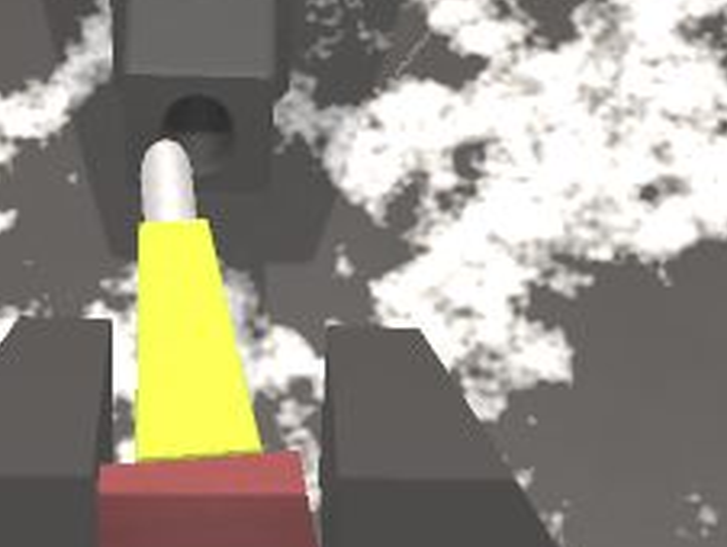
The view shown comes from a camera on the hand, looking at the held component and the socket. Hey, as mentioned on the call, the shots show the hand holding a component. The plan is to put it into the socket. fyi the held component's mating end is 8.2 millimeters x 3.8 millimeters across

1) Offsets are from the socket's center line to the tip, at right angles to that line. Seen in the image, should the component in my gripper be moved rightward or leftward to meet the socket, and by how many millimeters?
Rightward, 2.3 mm
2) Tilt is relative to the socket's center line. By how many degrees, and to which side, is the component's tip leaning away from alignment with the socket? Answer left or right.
7 degrees, left
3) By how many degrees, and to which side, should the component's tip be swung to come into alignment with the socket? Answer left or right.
7 degrees, right
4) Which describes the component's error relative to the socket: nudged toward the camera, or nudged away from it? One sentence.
It's nudged away from the camera.
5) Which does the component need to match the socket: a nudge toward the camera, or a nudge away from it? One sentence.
It needs a nudge toward the camera.
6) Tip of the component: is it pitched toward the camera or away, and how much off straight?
Away, 2°
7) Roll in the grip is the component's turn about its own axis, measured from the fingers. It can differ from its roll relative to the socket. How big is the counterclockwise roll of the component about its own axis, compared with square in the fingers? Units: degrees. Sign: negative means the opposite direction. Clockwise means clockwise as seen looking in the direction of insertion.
0
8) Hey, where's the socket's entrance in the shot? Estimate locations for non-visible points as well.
(198, 136)
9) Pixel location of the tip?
(165, 171)
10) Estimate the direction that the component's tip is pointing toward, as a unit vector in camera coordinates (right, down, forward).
[-0.10, -0.84, 0.54]
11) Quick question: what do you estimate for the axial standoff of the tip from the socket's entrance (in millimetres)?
1.8
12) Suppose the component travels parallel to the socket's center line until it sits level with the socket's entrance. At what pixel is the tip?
(166, 151)
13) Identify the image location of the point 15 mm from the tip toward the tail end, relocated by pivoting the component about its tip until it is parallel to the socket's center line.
(156, 344)
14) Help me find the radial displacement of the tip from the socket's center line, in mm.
3.2
